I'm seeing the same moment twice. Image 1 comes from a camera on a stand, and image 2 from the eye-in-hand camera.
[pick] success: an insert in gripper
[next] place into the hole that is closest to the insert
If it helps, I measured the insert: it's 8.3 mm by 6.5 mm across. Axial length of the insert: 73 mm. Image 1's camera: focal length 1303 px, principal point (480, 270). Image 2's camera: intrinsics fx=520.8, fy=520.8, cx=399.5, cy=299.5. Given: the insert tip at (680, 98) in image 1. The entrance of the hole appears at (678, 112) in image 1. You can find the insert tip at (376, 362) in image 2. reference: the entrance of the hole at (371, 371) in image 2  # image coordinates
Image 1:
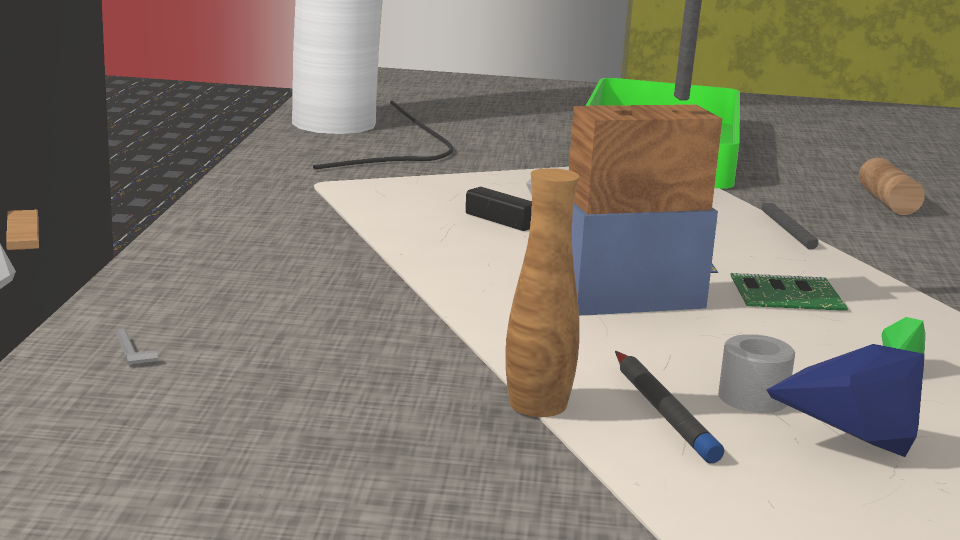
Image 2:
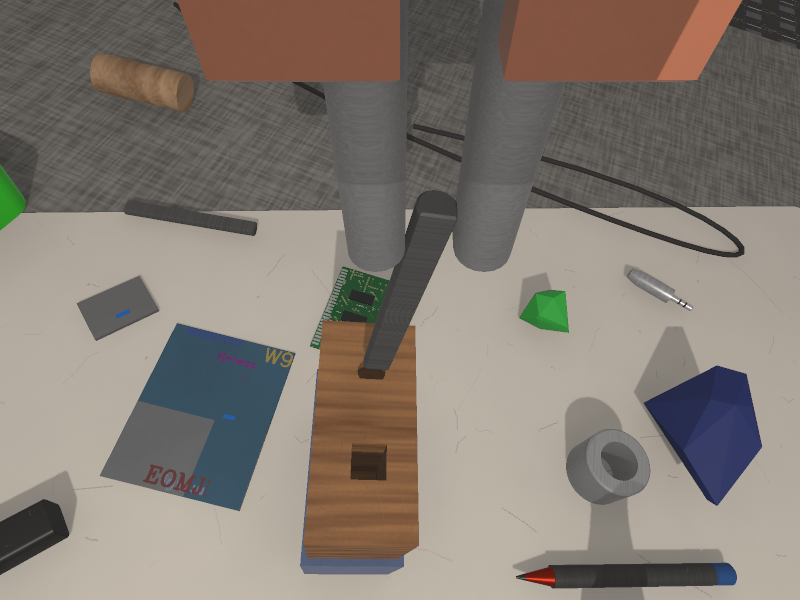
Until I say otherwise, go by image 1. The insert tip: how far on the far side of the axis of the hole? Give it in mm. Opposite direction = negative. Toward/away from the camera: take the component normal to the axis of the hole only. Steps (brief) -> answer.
Image 1: bottom at (680, 98), hole at (678, 112)
Image 2: bottom at (376, 362), hole at (371, 371)
Let g be the gap along the axis, d the offset away from image 1's camera, and s the offset to the right in image 1
s ≈ 0.3 mm
In image 1 it looks 6.8 mm out along the axis: 0.98 g + 0.21 d = 6.8
In image 2 it looks 1.0 mm across the axis (right is positive): -0.96 d + 0.27 s = 1.0
Solving: g = 7.1 mm, d = -1.0 mm
Answer: -1.0
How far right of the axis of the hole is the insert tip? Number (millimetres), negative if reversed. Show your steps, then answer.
Bottom at (680, 98), hole at (678, 112)
Gap along the axis ≈ 7.2 mm
Pushed straight in, it lands at (679, 112)
Its miss has a component of 0.6 px right
Scale that way ≈ 2.05 px/mm
Offset = 0.6 / 2.05 = 0.3 mm
Answer: +0.3
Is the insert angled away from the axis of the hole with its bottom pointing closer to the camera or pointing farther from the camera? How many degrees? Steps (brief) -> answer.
If it were straight, the insert would be seen about 78° from end-on
It's seen about 75° from end-on
Its upper end leans 78 - 75 = 3° closer to the camera, so its bottom points farther from the camera
Answer: Farther, 3°
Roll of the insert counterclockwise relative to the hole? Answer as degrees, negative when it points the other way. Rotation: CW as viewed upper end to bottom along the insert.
0
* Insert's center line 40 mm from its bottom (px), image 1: (690, 17)
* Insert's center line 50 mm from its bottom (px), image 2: (411, 273)
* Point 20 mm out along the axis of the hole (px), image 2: (377, 343)
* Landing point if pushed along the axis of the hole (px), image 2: (374, 371)
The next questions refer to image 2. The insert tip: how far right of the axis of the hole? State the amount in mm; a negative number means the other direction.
+1.0
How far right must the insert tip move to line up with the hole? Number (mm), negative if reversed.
-1.0
